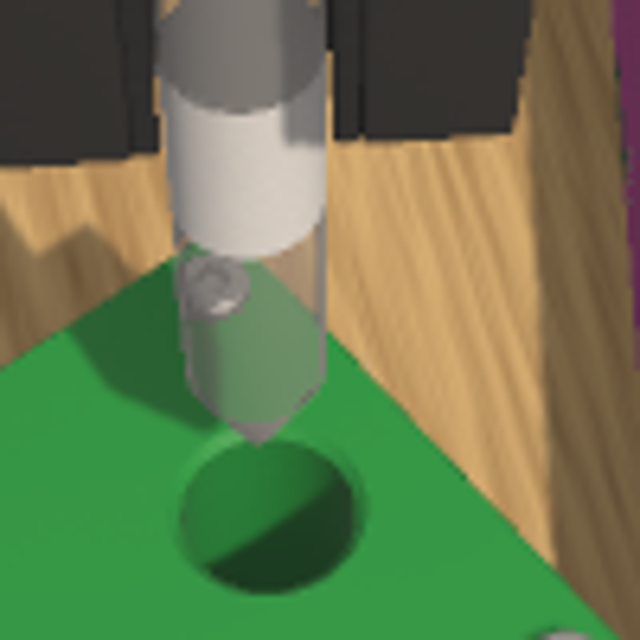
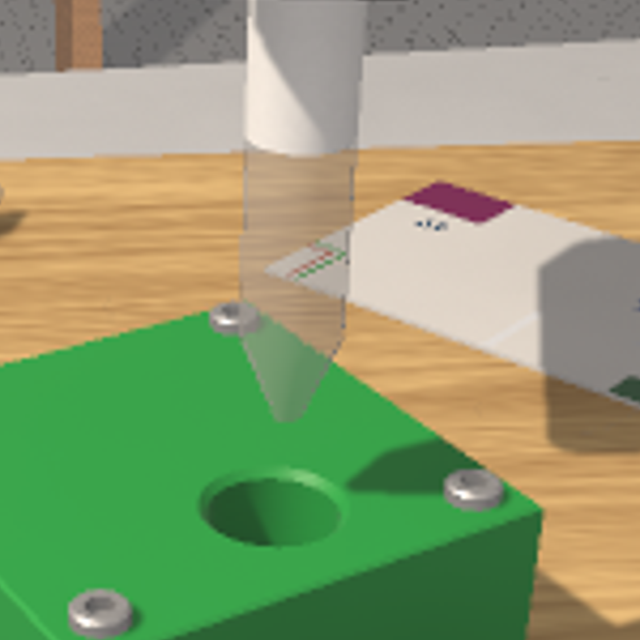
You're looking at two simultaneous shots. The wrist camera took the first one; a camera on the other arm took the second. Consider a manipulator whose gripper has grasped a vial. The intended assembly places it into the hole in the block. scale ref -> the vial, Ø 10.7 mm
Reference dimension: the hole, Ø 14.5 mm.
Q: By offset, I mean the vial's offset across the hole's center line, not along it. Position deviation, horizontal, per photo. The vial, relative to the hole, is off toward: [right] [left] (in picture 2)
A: Right

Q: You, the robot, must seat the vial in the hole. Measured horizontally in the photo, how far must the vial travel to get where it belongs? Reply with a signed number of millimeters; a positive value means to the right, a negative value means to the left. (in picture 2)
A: -1.0 mm

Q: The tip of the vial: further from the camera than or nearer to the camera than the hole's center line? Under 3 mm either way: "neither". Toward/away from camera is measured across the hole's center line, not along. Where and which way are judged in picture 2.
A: neither

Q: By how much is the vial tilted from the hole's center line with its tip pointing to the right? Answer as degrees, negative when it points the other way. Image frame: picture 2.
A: 0
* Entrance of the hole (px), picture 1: x=267, y=508
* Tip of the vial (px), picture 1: x=258, y=429
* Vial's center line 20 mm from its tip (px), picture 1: x=252, y=282
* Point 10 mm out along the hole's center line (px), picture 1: x=264, y=444
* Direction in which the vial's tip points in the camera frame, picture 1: [0.09, 0.41, 0.91]
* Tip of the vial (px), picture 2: x=287, y=416
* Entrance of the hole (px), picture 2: x=273, y=505
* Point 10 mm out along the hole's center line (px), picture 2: x=277, y=424
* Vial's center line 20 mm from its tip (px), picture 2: x=296, y=238
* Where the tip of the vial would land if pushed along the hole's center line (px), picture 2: x=283, y=504
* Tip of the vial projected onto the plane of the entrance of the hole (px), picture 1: x=262, y=498
